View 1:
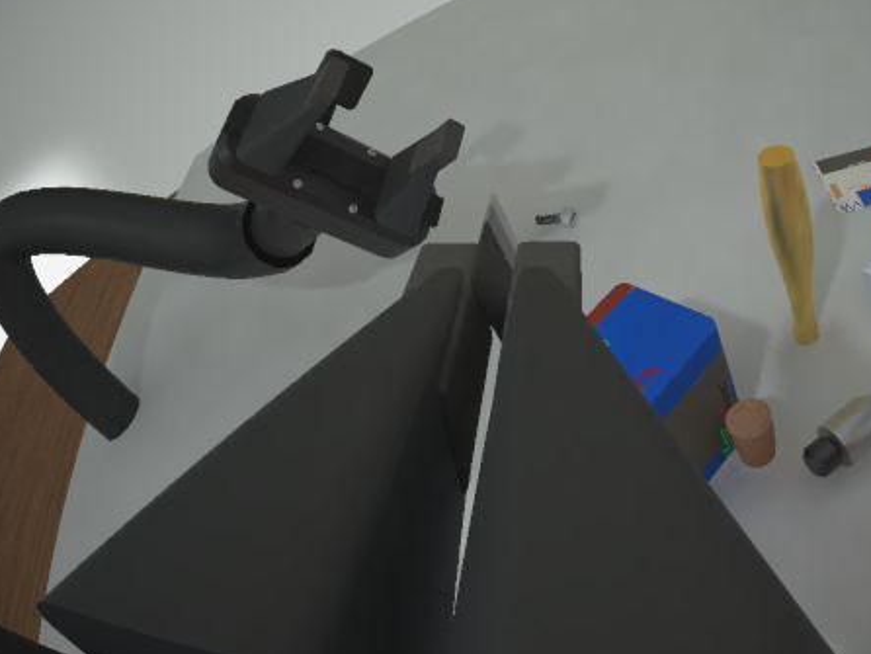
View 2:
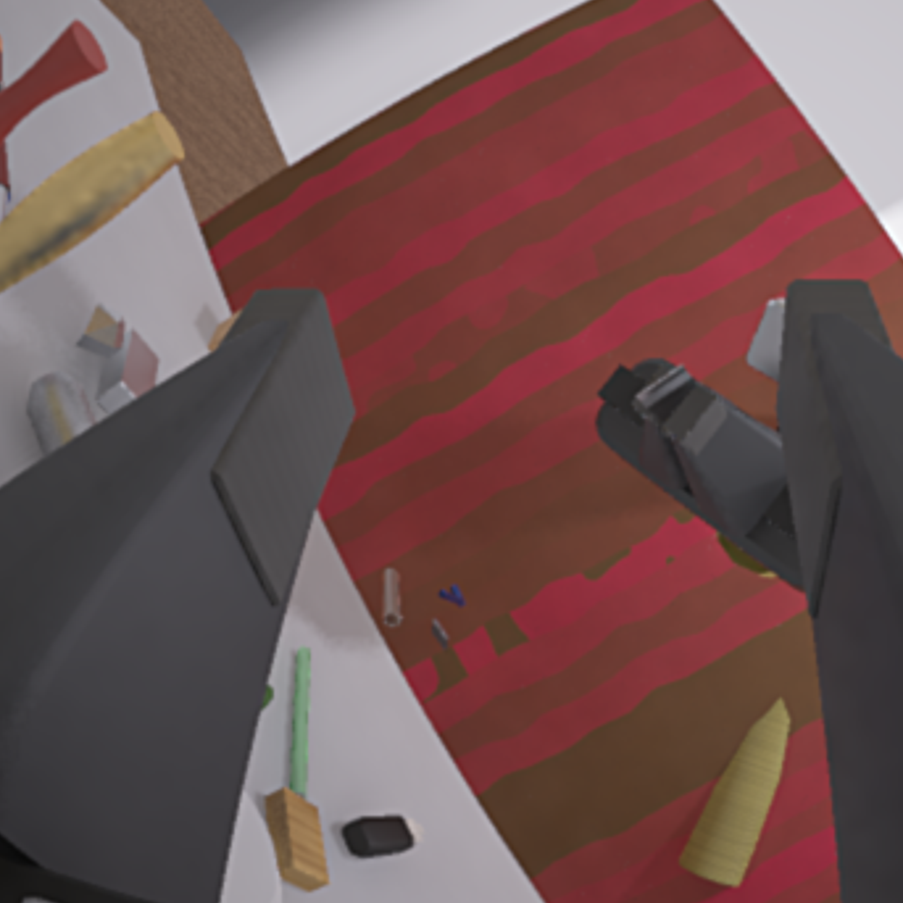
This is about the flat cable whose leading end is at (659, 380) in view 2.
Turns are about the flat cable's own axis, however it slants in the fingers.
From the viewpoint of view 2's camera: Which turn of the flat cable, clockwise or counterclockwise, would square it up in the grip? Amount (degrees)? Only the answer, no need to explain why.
Counterclockwise, 20°

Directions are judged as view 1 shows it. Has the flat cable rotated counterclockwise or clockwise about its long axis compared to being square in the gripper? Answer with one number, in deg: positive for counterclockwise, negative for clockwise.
20

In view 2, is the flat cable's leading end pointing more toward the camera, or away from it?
Toward

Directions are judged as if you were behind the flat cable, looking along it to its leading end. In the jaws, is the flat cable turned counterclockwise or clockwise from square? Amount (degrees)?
Counterclockwise, 20°
